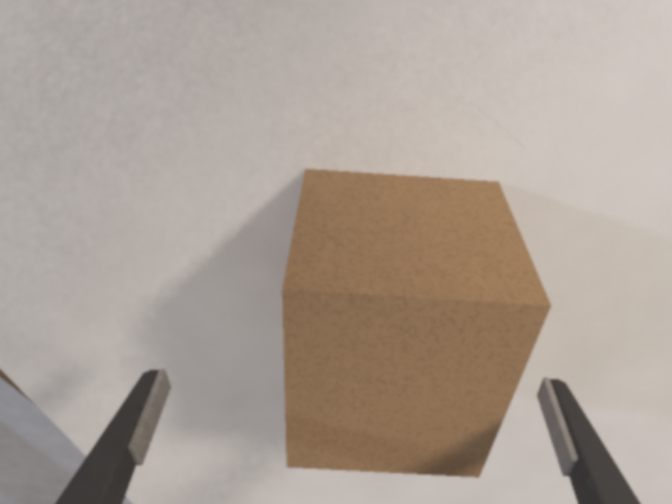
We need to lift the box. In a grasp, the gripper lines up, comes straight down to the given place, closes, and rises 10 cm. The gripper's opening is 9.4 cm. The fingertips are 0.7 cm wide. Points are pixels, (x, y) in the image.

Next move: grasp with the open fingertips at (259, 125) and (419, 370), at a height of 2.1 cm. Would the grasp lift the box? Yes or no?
No
